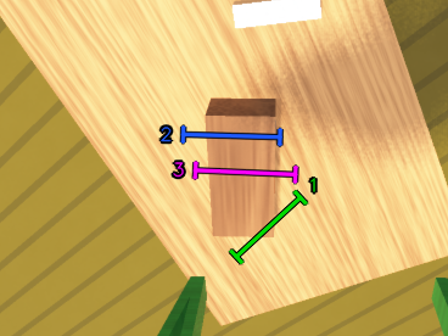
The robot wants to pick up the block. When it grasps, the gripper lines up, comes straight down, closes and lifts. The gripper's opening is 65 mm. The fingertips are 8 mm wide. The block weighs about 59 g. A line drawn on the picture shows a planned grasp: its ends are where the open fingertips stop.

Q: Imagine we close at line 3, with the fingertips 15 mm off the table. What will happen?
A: It's held firmly, and lifts cleanly.
